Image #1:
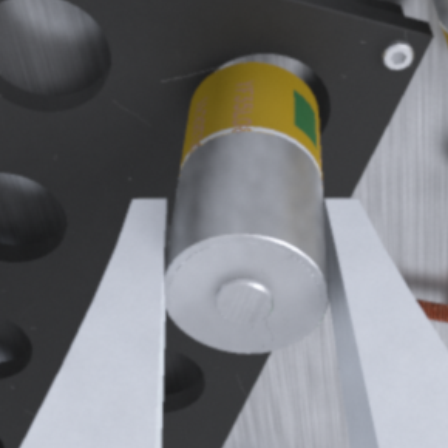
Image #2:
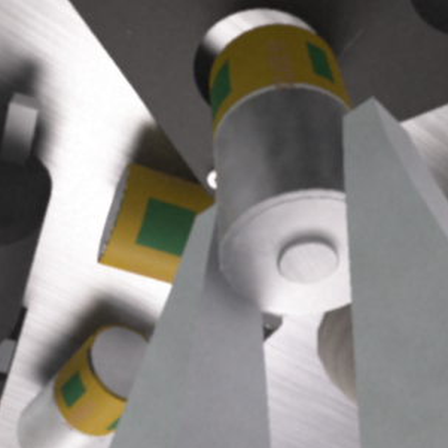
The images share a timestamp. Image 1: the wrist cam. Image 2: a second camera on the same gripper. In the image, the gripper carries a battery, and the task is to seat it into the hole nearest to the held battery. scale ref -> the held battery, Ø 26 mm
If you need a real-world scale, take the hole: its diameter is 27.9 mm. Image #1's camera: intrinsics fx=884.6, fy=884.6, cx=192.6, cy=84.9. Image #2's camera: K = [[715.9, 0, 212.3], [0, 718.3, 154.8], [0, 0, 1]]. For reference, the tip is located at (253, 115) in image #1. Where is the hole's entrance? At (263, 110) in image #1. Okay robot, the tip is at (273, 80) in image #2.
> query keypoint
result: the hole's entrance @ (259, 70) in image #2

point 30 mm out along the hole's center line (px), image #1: (269, 209)
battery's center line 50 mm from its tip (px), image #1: (244, 298)
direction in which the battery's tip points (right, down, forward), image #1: [0.09, -0.54, 0.84]
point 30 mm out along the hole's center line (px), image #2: (263, 161)
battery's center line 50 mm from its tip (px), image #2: (307, 258)
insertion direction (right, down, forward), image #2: [0.03, -0.62, 0.78]
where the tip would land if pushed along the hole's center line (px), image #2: (273, 69)
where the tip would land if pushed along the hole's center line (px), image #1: (253, 103)
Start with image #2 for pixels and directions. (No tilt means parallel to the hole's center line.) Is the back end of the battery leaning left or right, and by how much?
Right, 4°
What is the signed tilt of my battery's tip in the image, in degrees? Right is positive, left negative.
-4°
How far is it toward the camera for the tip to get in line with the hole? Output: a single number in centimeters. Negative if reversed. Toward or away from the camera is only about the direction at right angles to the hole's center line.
-0.01
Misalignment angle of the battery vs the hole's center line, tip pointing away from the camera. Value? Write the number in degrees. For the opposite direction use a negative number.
1
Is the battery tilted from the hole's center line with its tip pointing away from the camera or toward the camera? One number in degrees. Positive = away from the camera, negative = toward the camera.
1
